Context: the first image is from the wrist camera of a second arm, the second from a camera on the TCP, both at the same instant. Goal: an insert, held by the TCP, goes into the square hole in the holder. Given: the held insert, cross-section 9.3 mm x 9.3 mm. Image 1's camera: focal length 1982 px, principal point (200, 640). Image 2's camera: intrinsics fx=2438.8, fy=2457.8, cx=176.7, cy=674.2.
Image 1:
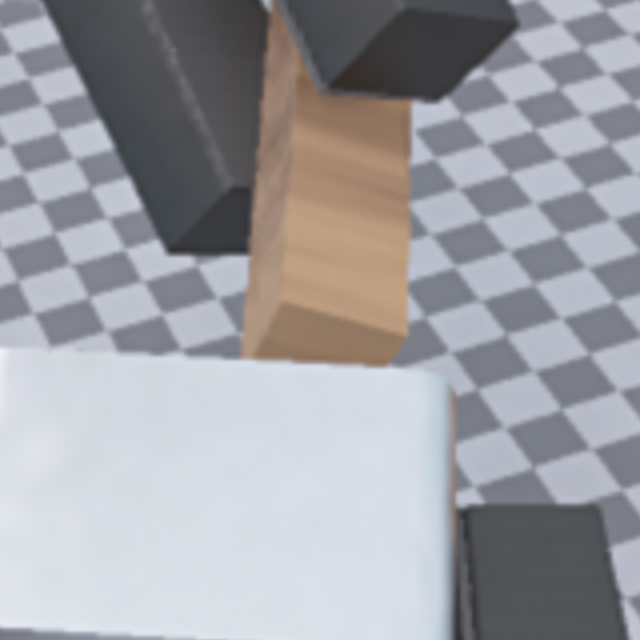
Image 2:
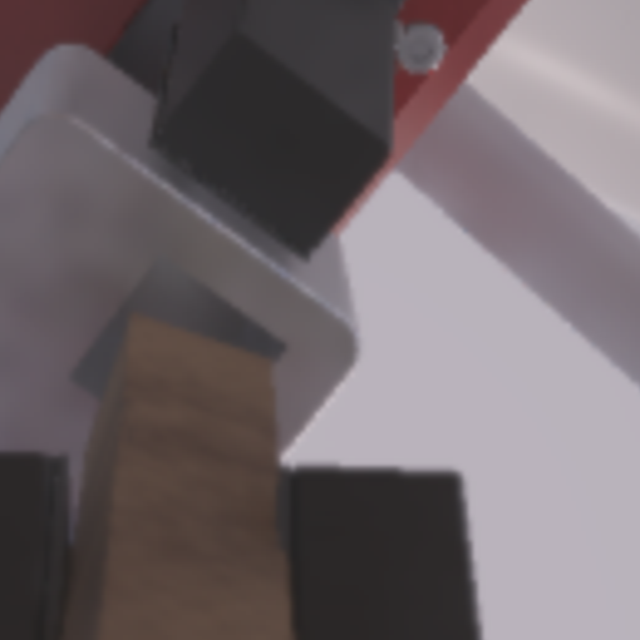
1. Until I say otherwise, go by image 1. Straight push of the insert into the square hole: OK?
Not yet. Turn the insert 17.5 deg clockwise, as seen from its back end. Then push it straight in.
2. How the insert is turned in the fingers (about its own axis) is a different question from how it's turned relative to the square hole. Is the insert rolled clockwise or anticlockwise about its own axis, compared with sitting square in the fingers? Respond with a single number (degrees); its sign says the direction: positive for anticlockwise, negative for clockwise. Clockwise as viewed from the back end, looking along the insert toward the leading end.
-16.8
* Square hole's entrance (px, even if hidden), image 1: (311, 459)
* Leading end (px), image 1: (321, 361)
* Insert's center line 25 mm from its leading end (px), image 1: (333, 123)
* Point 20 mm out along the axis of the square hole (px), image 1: (323, 250)
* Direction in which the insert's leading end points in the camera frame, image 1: [-0.07, 0.82, -0.56]
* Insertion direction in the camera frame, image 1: [-0.07, 0.83, -0.56]
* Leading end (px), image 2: (178, 403)
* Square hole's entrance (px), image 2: (177, 362)
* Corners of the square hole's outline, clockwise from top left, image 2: (160, 252), (289, 346), (194, 467), (67, 377)
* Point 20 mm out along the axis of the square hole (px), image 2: (175, 469)
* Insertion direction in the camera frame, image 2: [0.01, -0.43, 0.90]
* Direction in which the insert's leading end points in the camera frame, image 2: [0.01, -0.43, 0.90]
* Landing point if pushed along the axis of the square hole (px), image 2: (179, 357)
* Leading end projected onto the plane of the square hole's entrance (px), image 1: (316, 461)
